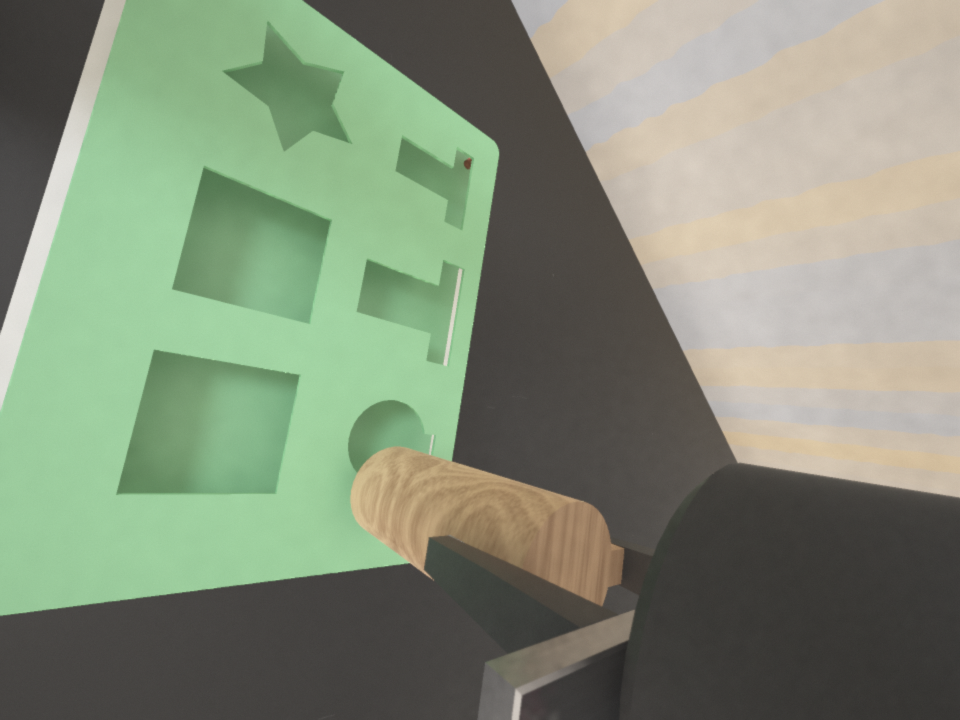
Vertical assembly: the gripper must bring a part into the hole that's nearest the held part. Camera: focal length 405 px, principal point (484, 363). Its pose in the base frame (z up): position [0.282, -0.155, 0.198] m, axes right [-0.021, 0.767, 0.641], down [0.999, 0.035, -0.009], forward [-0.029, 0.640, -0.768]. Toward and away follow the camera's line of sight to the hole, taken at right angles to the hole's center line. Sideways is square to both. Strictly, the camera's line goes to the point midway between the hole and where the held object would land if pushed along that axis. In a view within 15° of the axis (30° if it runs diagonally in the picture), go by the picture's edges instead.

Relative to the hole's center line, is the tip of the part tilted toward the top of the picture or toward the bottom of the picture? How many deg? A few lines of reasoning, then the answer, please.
Tip at (392, 490)
50 mm back along its center line: (470, 528)
If it were straight, that would be at (470, 528)
The difference has a component of 0.0 px toward the bottom of the picture
At about 3.55 px/mm, that's 0.0 / 3.55 = 0.0 mm
Its tail end leans asin(0.0 / 50) = 0° that way
So: 0°
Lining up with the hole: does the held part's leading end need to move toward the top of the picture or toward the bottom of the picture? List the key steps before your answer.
Tip at (392, 490), hole at (388, 441)
Gap along the axis ≈ 8.3 mm
Pushed straight in, it lands at (383, 485)
Its miss has a component of 42.8 px toward the bottom of the picture
Scale that way ≈ 2.53 px/mm
Offset = 42.8 / 2.53 = 16.9 mm
So: Up
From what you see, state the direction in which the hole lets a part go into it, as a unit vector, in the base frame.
[0.00, 0.00, -1.00]
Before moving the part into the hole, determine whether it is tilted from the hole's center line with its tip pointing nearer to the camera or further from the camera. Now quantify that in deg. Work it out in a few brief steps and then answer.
Tip at (392, 490)
50 mm back along its center line: (470, 528)
If it were straight, that would be at (470, 528)
The difference has a component of 0.0 px nearer to the camera
At about 2.45 px/mm, that's 0.0 / 2.45 = 0.0 mm
Its tail end leans asin(0.0 / 50) = 0° that way
So: 0°
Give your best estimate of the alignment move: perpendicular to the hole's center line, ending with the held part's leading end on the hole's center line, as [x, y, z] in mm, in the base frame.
[-17.8, 2.0, 0.0]
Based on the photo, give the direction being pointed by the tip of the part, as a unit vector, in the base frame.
[0.00, 0.00, -1.00]
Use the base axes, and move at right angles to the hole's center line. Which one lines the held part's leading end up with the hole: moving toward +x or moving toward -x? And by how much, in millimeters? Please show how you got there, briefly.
Move toward the bottom of the picture ≈ -16.9 mm, along [0.90, -0.43, 0.00]
Move further from the camera ≈ -5.9 mm, along [0.43, 0.90, 0.00]
x: -16.9 × 0.9 + -5.9 × 0.43 = -17.7 mm
So: -x, 17.7 mm
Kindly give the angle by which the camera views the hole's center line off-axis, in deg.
28°
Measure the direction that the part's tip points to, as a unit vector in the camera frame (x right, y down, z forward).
[-0.64, 0.01, 0.77]
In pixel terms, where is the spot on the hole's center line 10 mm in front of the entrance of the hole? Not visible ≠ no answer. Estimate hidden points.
(400, 445)
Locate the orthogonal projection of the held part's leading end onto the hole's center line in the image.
(398, 444)
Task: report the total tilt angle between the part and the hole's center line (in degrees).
0°
